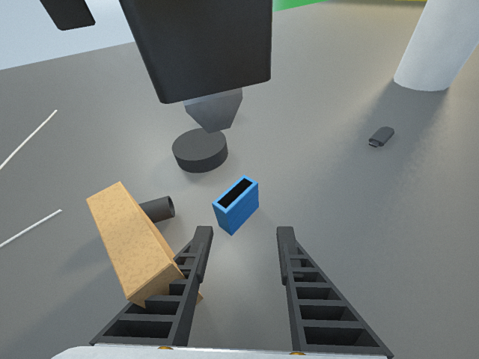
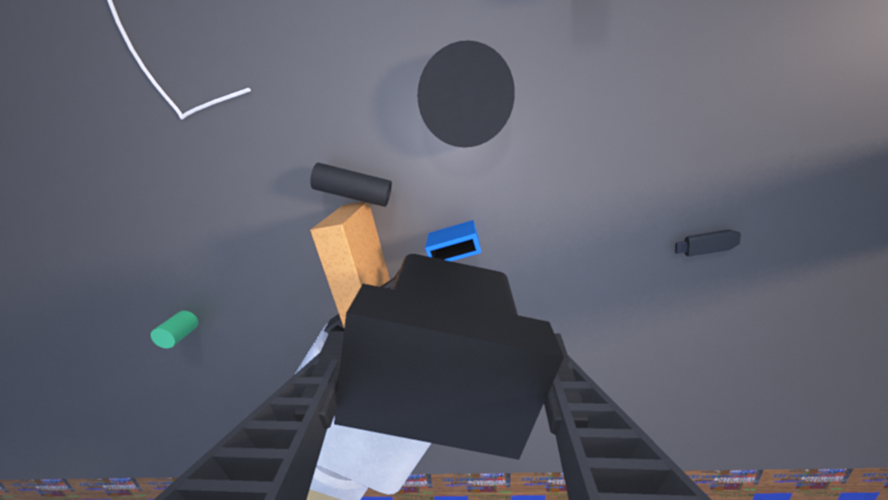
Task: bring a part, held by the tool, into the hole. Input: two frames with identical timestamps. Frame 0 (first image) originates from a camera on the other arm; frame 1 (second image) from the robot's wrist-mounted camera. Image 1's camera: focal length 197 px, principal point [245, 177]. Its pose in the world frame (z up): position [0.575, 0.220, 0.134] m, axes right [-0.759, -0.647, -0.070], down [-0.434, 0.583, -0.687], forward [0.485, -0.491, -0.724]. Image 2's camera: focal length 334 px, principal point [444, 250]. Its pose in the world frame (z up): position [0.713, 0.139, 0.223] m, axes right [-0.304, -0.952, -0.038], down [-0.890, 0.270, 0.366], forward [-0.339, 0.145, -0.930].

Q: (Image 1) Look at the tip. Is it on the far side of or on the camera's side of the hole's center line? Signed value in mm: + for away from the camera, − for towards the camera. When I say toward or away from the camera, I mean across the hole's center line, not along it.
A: +4.6

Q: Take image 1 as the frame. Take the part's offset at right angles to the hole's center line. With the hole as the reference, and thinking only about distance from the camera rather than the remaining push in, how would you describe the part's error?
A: Further from the camera than the target

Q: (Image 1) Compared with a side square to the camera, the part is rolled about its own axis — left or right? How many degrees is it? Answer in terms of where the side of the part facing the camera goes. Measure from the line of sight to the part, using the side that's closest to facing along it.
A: Right, 9 degrees

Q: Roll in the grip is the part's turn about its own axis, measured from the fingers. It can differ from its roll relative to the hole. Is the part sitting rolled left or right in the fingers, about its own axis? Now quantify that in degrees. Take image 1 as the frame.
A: Left, 13 degrees

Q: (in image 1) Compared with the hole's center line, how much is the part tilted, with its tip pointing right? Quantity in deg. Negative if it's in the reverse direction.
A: 0

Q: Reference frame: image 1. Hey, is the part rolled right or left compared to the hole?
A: Left

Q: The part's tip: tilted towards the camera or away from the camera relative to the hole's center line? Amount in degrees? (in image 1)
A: Away, 1 degree

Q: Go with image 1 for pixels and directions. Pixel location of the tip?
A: [218, 129]

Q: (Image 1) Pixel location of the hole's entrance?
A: [235, 192]

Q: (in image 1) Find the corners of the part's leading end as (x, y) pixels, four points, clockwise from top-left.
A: [207, 130], [228, 124], [230, 127], [208, 133]

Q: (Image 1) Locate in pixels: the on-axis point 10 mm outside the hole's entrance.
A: [233, 182]

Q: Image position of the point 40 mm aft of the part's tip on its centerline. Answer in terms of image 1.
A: [200, 37]

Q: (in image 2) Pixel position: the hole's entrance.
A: [453, 250]

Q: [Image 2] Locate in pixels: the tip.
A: [449, 276]

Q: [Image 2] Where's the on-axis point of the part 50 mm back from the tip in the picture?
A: [444, 342]

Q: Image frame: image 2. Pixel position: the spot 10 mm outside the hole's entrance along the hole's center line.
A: [452, 256]

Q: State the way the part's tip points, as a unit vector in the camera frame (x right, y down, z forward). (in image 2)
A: [0.05, -0.38, 0.92]

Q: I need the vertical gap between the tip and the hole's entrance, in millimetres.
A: 47.4 mm

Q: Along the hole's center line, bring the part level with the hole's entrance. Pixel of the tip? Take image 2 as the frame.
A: [451, 242]

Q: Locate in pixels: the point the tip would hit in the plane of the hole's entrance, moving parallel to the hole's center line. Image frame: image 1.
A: [230, 188]
